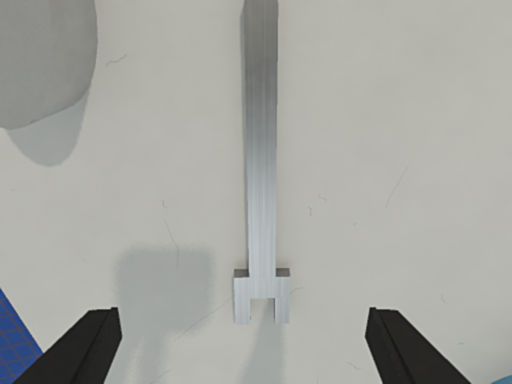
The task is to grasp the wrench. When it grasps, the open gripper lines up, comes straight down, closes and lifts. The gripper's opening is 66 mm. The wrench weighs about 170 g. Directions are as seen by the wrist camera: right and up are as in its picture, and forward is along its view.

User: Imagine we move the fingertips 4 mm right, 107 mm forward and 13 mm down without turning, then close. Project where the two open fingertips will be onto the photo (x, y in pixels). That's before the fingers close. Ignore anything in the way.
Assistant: [198, 278] and [318, 279]

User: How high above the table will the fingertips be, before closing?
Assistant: 4 mm

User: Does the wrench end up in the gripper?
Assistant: Yes

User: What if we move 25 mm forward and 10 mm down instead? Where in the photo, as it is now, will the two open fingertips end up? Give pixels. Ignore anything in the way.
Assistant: [147, 325] and [344, 325]

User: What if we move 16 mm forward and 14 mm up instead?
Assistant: [139, 259] and [351, 260]

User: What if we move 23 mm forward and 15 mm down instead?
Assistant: [146, 343] and [345, 343]
